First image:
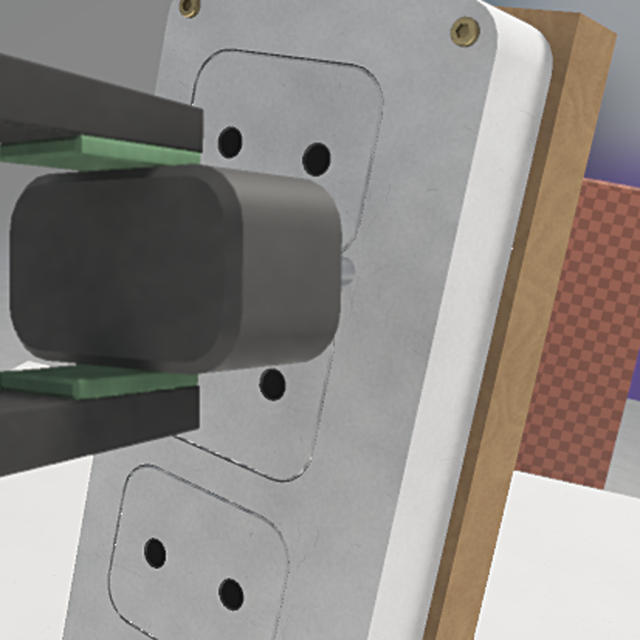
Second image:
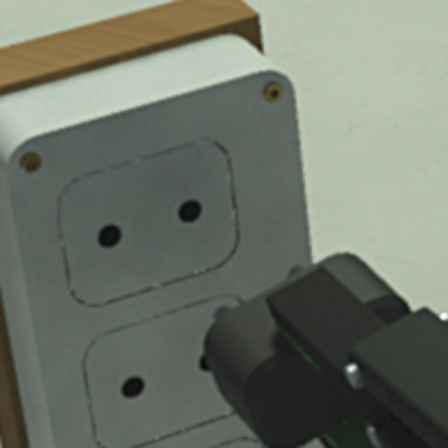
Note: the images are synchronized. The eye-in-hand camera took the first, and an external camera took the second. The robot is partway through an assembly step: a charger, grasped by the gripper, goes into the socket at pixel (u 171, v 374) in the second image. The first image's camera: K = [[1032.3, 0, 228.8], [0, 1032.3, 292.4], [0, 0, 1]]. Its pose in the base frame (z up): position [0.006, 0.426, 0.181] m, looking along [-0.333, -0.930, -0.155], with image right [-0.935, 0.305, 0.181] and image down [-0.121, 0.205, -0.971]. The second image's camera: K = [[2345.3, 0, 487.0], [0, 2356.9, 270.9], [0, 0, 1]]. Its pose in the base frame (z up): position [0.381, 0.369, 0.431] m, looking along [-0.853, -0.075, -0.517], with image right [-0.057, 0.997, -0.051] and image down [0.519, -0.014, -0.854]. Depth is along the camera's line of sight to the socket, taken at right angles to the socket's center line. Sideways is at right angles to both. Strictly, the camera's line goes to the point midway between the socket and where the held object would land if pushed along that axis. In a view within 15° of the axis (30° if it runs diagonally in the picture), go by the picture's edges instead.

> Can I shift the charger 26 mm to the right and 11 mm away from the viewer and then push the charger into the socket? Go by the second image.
No. That move goes the wrong way. Turn the charger 12° clockwise, as seen from its rear end. Shift the charger 26 mm to the left and 11 mm away from the viewer. Then push it straight in.

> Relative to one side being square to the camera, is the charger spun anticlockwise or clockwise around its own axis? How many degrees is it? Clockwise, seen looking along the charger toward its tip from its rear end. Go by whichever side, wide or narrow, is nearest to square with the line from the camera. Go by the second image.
19° clockwise
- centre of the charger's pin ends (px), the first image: (292, 270)
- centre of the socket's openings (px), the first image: (230, 369)
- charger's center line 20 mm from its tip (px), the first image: (210, 269)
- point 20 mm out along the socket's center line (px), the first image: (154, 377)
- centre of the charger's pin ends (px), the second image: (258, 293)
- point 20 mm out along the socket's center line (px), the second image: (207, 416)
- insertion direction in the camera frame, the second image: [-0.49, -0.43, 0.76]
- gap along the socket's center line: 13 mm
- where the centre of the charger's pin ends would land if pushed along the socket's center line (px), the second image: (234, 267)
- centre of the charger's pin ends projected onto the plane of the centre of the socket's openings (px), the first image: (338, 271)
